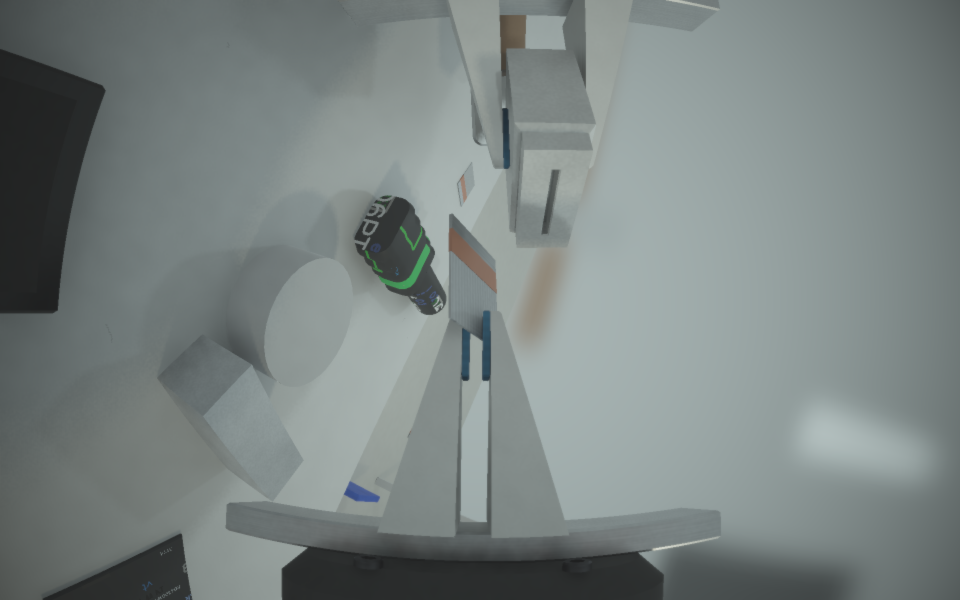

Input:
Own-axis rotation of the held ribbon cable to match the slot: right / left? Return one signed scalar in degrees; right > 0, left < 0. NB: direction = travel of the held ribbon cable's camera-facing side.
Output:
25
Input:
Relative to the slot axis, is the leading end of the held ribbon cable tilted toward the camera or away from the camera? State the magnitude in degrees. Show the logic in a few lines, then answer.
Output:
If it were straight, the held ribbon cable would be seen about 57° from end-on
It's seen about 56° from end-on
Its tail end leans 57 - 56 = 1° toward the camera, so its leading end points away from the camera
=> away, 1°
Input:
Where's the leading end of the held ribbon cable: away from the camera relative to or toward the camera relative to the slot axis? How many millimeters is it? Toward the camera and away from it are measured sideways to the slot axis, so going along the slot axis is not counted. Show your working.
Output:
Leading end at (474, 239), slot at (549, 206)
Gap along the axis ≈ 0.8 mm
Pushed straight in, it lands at (474, 236)
Its miss has a component of 26.1 px away from the camera
Scale that way ≈ 2.45 px/mm
Offset = 26.1 / 2.45 = 10.7 mm
=> away, 10.7 mm
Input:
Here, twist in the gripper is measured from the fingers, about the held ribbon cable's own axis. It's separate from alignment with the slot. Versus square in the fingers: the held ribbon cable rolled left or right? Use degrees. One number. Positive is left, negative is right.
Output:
27
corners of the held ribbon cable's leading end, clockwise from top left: (449, 214), (452, 213), (495, 259), (492, 260)
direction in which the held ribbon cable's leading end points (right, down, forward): [-0.03, -0.90, 0.44]
